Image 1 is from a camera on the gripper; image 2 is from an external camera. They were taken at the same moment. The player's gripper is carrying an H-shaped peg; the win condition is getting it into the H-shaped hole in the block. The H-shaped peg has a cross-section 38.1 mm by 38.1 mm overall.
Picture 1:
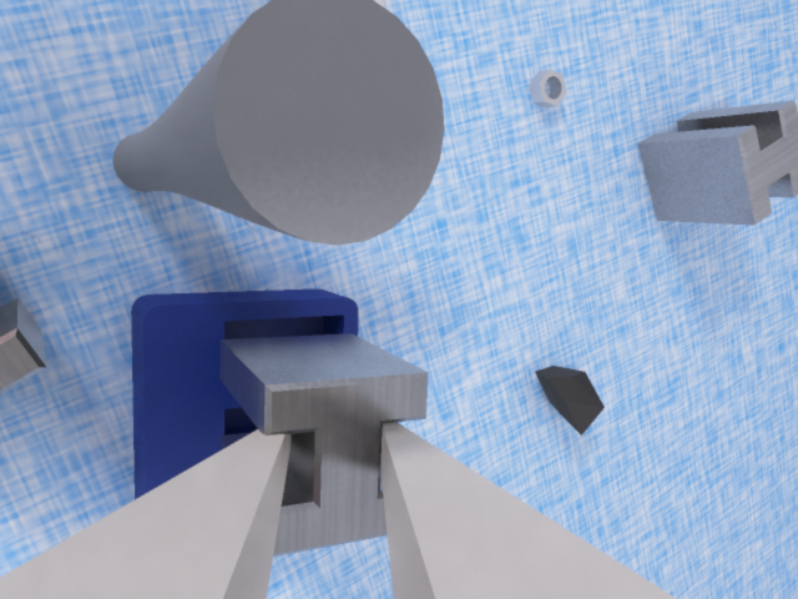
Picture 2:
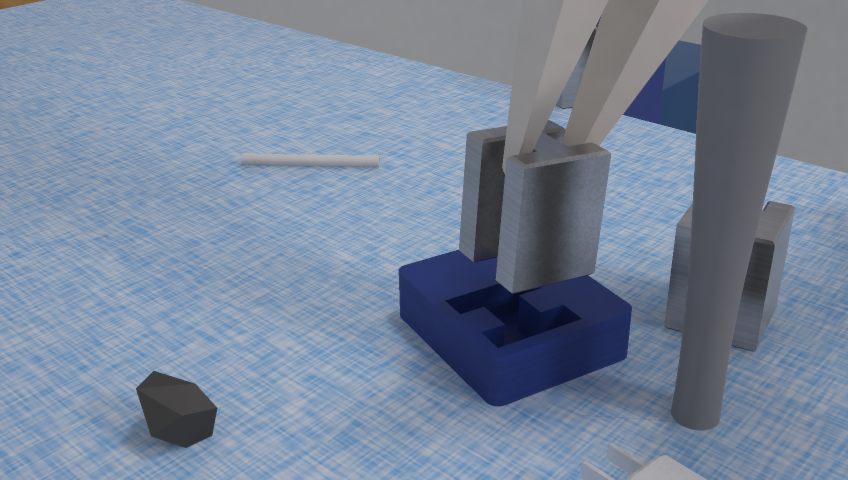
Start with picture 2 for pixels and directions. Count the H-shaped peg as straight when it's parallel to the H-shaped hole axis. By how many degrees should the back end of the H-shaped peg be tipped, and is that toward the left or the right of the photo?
3.3°, toward the left.

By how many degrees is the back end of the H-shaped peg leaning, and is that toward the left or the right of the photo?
3.3°, toward the right.

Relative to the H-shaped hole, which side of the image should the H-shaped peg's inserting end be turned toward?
Right

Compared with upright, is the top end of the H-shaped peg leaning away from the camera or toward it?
away

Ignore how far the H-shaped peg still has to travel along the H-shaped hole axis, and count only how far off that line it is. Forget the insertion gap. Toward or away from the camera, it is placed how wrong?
Too far away from the camera

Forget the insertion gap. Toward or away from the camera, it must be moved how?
Toward the camera

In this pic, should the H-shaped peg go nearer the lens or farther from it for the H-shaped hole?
Nearer

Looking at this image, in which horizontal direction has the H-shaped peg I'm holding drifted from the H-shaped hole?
To the right.

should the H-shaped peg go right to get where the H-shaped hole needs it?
no

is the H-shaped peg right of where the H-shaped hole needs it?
yes
